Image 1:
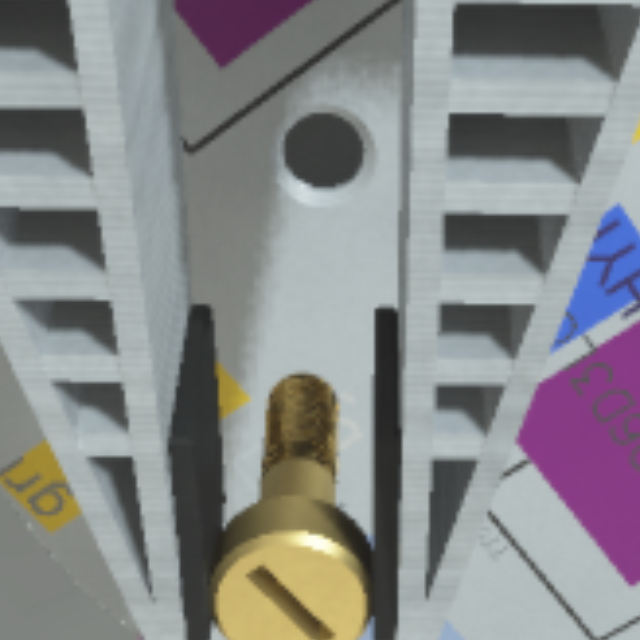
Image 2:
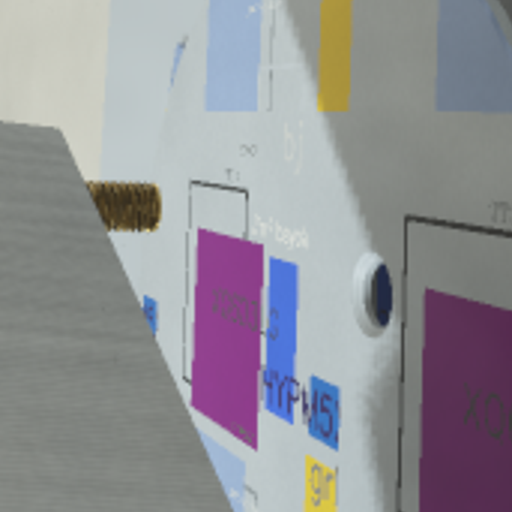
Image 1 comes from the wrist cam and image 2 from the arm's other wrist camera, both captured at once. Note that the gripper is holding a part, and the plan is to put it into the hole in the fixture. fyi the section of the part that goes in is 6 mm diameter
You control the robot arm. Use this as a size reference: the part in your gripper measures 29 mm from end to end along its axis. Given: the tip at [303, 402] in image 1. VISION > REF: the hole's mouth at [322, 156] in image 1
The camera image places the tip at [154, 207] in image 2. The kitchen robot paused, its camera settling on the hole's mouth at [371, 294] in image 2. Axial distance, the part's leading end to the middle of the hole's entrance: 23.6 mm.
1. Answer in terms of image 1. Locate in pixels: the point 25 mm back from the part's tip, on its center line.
[293, 574]
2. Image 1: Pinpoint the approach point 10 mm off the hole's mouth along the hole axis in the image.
[320, 198]
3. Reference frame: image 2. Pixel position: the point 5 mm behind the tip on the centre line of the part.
[114, 206]
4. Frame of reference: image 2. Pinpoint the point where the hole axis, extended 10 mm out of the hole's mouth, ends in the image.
[291, 293]
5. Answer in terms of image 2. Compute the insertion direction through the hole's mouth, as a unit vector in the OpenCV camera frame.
[0.97, 0.06, 0.25]
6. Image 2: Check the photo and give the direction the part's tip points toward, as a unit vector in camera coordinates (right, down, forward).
[0.97, 0.06, 0.25]
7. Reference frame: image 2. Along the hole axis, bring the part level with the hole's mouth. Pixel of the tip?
[337, 213]
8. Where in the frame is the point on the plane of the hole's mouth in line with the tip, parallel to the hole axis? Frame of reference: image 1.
[310, 283]
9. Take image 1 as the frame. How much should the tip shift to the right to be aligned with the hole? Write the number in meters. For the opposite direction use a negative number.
0.0005
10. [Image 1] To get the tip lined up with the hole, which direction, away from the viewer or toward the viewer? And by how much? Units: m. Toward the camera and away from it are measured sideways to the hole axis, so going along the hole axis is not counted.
toward, 0.0125 m
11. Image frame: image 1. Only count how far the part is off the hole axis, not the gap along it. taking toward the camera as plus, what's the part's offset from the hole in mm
-12.5 mm
